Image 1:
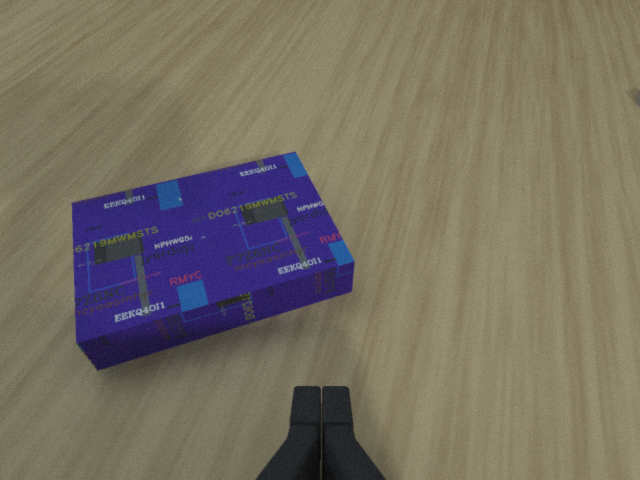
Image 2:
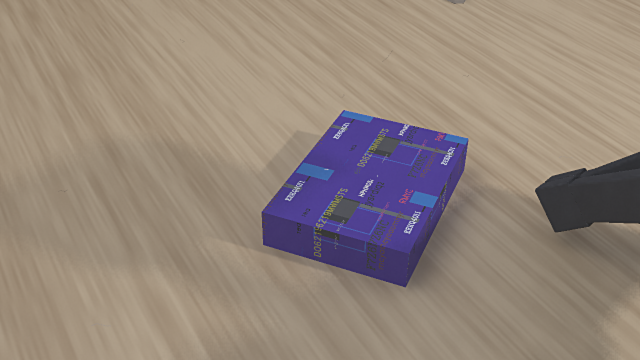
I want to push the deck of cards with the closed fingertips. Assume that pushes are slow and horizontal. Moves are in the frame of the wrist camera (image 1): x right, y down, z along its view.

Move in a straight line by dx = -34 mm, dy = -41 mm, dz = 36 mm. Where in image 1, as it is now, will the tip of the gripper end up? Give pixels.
[229, 273]

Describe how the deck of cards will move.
It slides along with almost no turn.

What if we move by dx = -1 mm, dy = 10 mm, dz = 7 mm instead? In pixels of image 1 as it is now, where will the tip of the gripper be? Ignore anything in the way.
[319, 445]

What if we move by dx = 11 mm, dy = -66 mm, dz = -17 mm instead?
[363, 193]
